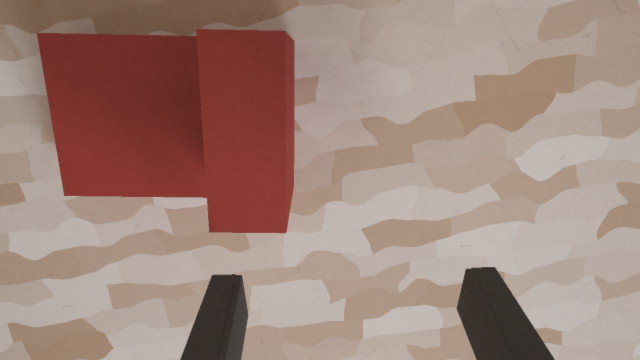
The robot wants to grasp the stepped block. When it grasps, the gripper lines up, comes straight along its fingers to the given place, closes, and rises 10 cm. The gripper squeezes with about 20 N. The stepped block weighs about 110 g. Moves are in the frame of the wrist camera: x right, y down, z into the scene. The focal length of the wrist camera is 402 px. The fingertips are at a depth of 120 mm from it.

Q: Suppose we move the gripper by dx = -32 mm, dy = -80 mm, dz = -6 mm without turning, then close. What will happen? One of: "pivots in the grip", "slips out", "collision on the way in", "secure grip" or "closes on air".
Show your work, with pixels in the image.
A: Open fingertips: (127, 17) and (354, 11)
Their height above the table: 34 mm
Way in: clear.
The fingers overlap it by 17 mm from their tips.
Width at the pads: 22 mm
Once gripped, the pads press on it head-on.
Weight: about 110 g
Center of mass: (200, 120)
The pads can hold that.
Answer: secure grip

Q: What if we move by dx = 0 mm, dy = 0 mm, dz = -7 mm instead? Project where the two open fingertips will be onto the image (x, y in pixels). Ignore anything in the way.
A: (241, 301) and (468, 295)

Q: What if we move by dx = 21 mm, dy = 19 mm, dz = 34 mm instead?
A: (316, 317) and (483, 313)

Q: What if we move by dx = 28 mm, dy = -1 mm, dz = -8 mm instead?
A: (342, 300) and (571, 293)

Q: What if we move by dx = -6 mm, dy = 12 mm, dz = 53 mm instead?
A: (254, 288) and (403, 284)

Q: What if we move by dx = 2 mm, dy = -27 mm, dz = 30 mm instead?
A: (266, 199) and (438, 195)

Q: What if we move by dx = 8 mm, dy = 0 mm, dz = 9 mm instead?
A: (275, 286) and (474, 280)
